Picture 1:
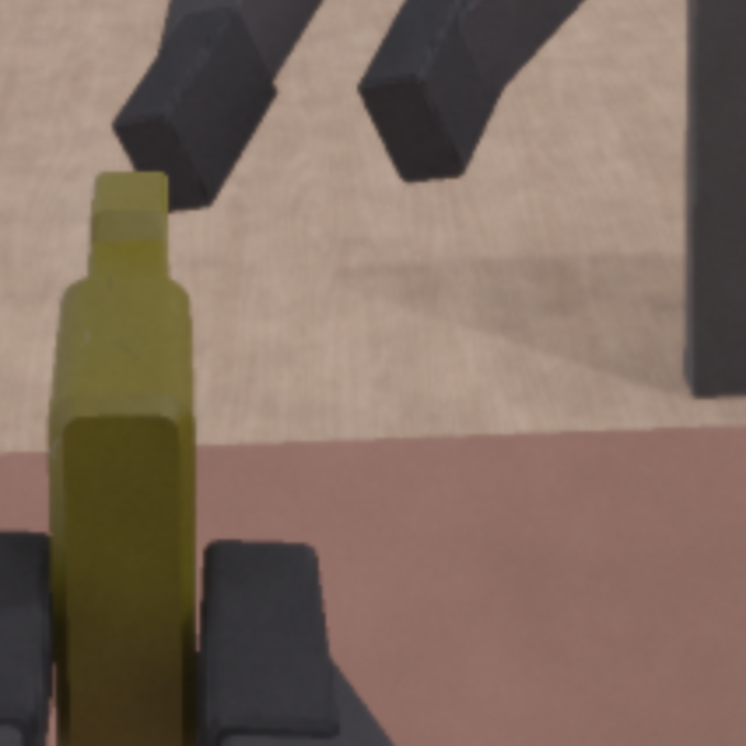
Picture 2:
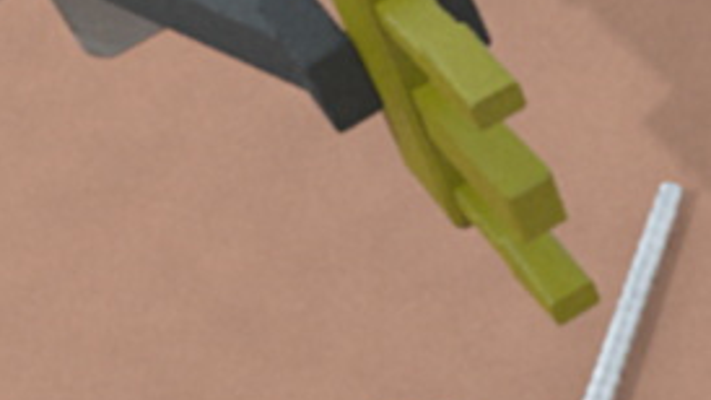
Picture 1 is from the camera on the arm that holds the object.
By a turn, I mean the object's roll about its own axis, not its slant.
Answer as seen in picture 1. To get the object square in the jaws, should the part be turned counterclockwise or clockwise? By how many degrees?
3° clockwise
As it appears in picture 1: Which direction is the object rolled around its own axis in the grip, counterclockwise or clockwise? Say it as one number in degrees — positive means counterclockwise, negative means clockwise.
3
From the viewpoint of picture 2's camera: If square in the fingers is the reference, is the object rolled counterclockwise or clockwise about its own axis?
Clockwise
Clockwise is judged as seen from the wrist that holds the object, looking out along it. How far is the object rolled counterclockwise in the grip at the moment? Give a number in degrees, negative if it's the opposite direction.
3
